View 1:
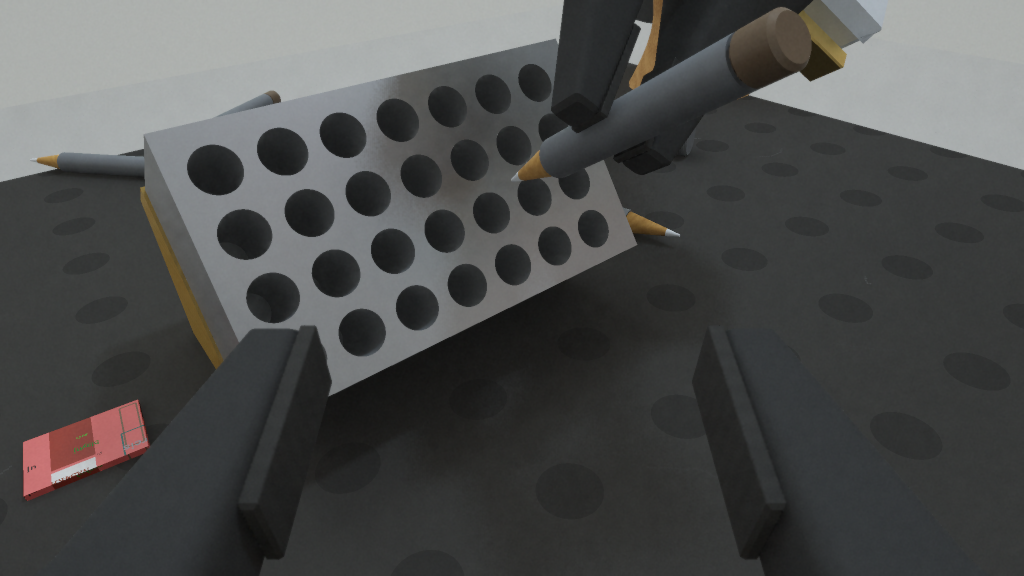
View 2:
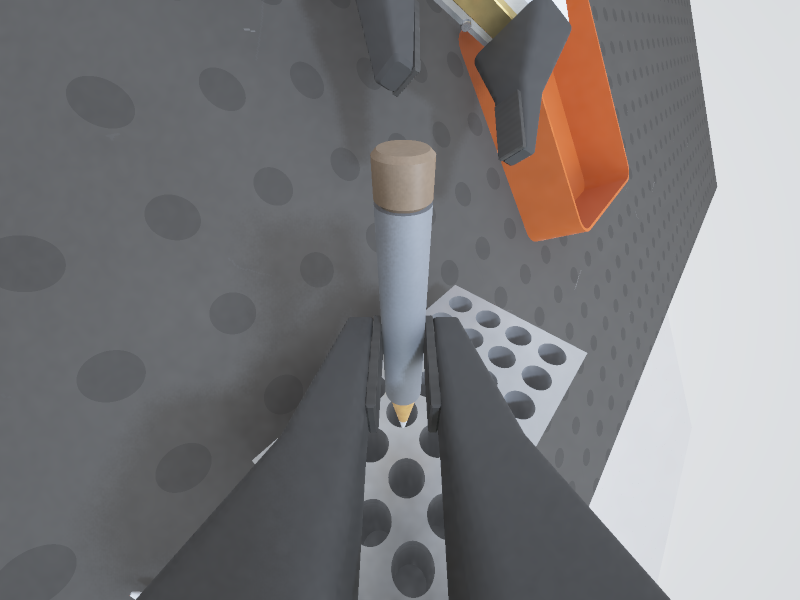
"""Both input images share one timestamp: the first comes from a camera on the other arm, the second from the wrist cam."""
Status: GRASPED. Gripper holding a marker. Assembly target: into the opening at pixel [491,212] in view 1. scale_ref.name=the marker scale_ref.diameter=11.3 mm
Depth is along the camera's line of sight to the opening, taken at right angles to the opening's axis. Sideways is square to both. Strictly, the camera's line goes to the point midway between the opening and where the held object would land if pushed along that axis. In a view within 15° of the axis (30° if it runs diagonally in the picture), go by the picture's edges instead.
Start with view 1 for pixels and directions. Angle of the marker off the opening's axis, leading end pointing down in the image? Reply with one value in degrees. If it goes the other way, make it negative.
-1
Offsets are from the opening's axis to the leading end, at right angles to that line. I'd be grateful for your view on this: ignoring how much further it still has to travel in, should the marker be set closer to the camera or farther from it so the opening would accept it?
closer
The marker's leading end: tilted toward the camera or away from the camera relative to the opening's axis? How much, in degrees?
away, 1°
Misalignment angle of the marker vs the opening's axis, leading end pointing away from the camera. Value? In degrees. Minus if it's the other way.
1
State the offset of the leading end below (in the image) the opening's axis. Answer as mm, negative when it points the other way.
-6
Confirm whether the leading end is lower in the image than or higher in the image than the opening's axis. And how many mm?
higher, 6 mm
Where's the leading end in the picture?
(512, 180)
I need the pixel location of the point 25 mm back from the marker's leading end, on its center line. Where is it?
(558, 157)
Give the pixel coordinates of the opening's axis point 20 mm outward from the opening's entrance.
(524, 196)
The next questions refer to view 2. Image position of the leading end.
(403, 426)
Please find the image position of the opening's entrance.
(401, 411)
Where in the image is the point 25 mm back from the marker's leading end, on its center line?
(403, 388)
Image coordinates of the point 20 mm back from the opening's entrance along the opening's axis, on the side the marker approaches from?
(402, 385)
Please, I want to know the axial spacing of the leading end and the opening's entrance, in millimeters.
7 mm
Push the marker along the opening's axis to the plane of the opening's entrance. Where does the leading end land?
(403, 435)
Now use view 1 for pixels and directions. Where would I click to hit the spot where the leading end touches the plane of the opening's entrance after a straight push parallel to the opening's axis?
(501, 186)
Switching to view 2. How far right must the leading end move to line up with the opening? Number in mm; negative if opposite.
-1
